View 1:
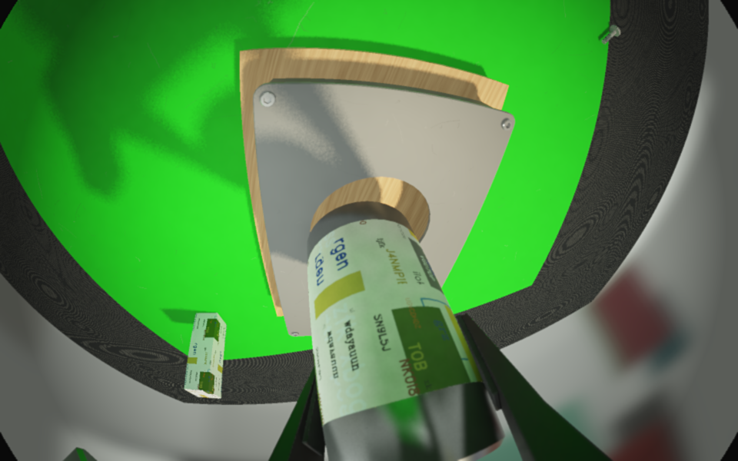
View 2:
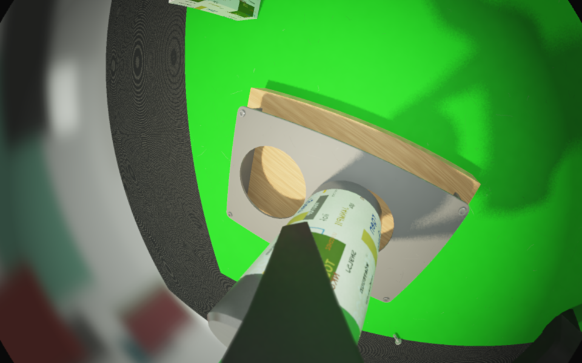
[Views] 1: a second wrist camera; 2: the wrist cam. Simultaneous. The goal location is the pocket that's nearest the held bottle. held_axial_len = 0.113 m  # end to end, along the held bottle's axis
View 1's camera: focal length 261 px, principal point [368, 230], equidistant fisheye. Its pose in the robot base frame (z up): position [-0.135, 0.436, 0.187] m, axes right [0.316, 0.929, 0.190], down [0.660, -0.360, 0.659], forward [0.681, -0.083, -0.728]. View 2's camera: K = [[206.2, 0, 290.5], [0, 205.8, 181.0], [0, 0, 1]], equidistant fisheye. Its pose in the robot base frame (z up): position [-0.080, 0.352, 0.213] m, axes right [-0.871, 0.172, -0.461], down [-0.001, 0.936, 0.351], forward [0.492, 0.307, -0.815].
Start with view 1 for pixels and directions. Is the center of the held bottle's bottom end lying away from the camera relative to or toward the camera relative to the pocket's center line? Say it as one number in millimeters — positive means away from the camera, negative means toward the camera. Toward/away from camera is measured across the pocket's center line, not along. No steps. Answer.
5

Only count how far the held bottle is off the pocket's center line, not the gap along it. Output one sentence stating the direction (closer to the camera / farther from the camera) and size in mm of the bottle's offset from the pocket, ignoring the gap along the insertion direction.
The bottle is 5 mm farther from the camera.

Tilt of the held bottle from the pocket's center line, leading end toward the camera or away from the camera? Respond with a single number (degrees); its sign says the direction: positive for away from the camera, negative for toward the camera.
2

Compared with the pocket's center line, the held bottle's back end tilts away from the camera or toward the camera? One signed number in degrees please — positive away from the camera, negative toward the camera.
-2
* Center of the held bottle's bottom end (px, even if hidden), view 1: [359, 243]
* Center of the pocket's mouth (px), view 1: [372, 230]
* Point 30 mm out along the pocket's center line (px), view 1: [387, 280]
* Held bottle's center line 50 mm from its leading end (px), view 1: [383, 334]
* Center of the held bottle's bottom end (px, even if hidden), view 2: [344, 215]
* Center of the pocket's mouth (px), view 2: [350, 225]
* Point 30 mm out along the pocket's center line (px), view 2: [338, 253]
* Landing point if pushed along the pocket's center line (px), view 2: [344, 214]
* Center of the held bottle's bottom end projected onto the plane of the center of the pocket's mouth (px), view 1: [359, 241]
